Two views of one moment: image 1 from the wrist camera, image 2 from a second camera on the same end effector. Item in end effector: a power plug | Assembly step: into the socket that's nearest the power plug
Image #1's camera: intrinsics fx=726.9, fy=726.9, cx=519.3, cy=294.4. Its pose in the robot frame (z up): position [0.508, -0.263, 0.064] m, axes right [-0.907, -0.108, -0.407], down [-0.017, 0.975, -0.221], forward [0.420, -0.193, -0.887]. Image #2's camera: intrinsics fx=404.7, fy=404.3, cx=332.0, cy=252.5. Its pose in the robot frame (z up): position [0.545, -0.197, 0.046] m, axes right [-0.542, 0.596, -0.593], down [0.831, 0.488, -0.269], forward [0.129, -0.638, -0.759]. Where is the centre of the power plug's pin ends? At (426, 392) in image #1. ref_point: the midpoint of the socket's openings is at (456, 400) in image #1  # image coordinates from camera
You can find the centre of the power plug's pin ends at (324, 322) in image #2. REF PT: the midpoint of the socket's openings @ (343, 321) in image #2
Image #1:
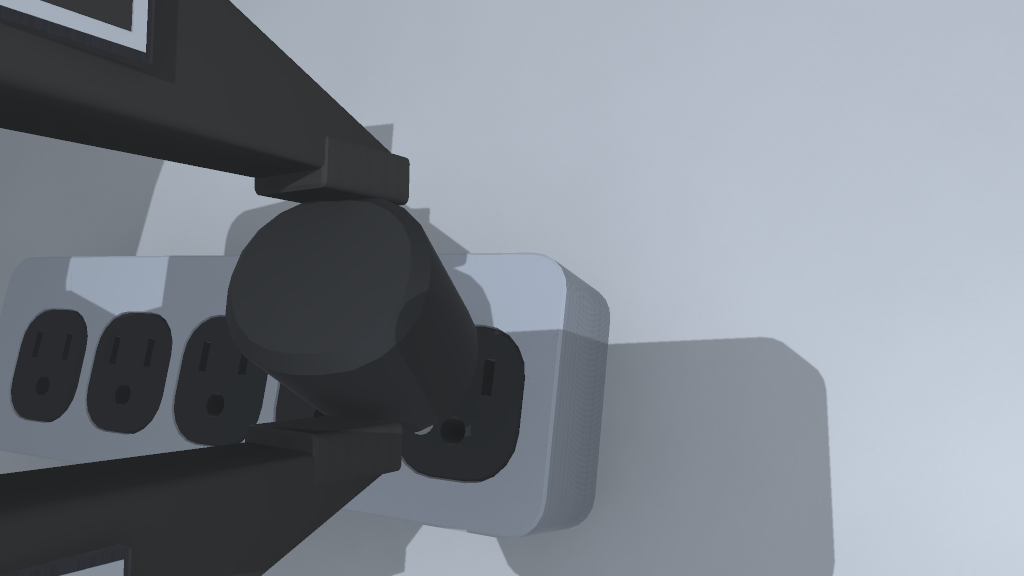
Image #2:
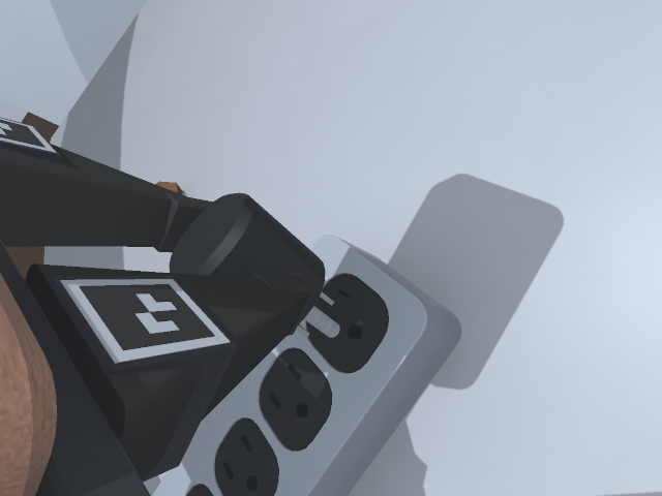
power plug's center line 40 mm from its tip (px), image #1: (346, 302)
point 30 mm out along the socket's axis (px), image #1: (366, 383)
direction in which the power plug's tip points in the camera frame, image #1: [0.17, 0.44, 0.88]
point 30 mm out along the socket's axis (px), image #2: (280, 305)
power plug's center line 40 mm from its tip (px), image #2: (231, 253)
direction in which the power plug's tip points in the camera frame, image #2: [0.59, 0.55, 0.59]
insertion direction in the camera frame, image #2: [0.59, 0.27, 0.76]
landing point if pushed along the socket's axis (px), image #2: (338, 326)
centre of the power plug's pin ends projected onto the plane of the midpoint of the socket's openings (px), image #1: (446, 396)
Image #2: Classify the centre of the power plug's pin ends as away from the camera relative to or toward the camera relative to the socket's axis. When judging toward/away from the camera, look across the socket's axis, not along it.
away
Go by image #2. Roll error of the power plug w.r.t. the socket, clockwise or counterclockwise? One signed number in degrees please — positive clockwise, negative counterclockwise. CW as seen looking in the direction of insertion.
-7
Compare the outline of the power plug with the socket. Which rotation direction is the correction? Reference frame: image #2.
Clockwise
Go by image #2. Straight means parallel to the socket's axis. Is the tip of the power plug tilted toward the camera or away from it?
toward
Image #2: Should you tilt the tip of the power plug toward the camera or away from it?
away
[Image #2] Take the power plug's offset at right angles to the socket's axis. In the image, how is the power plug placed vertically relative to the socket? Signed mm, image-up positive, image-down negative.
-2 mm
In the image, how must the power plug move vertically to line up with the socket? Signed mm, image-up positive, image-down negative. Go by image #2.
+2 mm
